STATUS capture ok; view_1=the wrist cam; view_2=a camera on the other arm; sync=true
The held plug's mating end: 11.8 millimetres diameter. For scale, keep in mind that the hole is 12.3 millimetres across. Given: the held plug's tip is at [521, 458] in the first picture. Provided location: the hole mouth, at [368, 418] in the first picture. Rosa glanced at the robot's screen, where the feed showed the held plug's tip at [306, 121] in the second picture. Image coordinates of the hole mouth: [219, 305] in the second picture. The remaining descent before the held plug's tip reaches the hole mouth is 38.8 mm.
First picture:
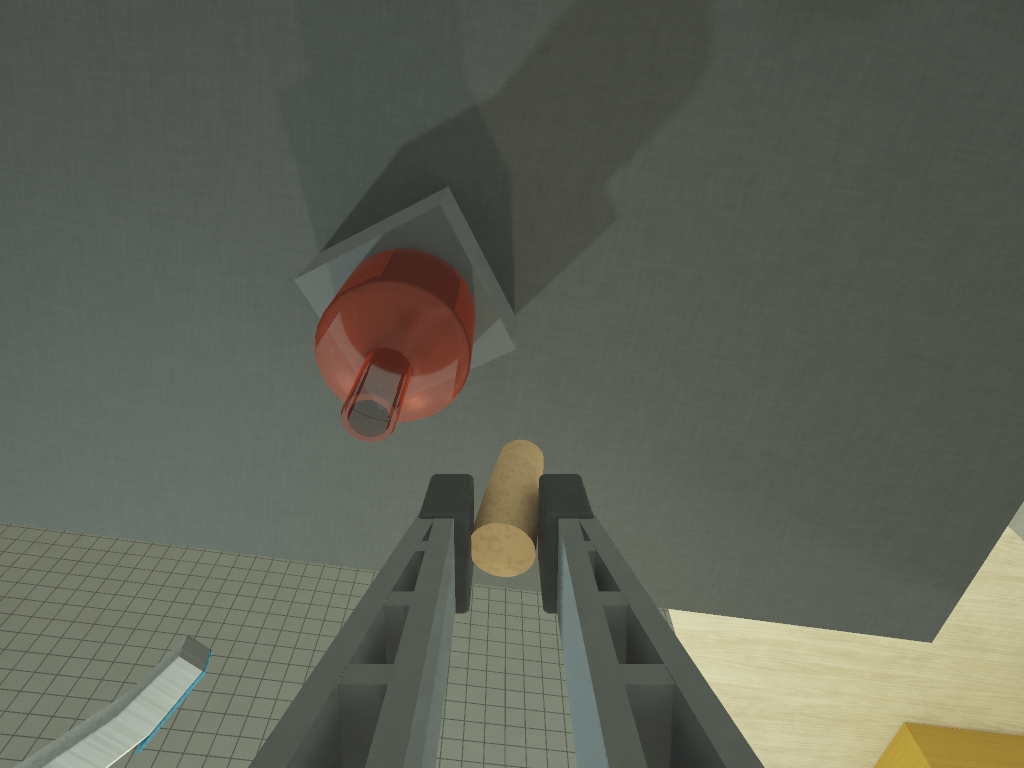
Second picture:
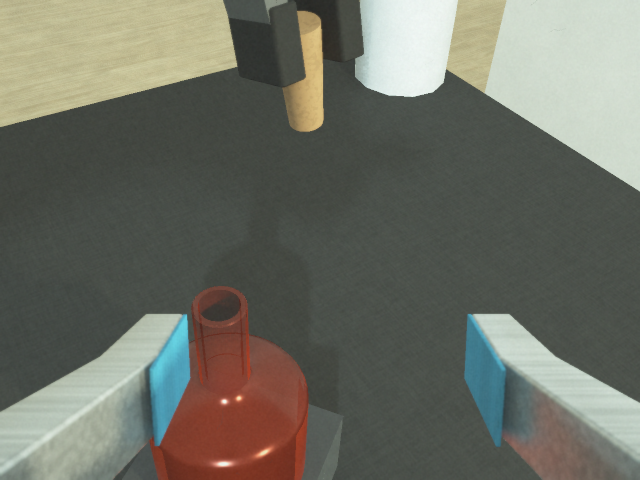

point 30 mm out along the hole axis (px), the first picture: [345, 479]
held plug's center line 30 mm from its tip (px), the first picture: [502, 546]
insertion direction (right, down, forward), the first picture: [0.00, -0.45, 0.89]
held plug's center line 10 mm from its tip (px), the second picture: [303, 92]
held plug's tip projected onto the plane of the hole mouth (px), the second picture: [302, 222]
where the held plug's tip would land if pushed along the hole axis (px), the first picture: [518, 381]
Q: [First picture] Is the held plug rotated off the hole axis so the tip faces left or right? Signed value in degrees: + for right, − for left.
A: 8
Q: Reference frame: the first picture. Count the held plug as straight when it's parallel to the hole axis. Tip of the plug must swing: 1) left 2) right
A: 1
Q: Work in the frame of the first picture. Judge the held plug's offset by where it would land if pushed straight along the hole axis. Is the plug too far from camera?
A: No
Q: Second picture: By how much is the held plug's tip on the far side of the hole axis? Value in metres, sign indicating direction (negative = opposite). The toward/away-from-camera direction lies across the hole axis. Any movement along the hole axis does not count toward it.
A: 0.0362
